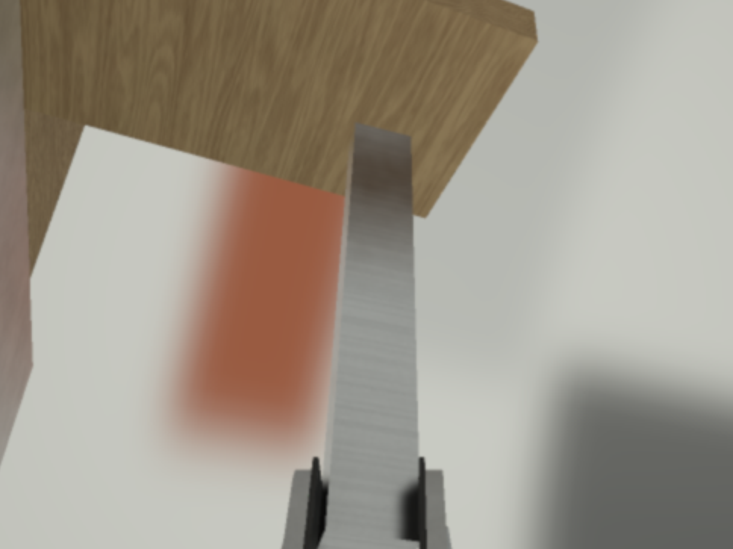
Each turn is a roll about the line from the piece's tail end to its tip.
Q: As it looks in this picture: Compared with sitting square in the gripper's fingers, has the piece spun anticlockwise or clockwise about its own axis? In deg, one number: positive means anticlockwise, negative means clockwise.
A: -16
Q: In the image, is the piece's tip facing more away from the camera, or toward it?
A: away
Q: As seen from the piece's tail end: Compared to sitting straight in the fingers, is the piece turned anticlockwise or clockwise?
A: clockwise
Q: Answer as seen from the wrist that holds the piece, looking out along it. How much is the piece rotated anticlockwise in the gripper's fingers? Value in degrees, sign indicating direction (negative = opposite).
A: -16
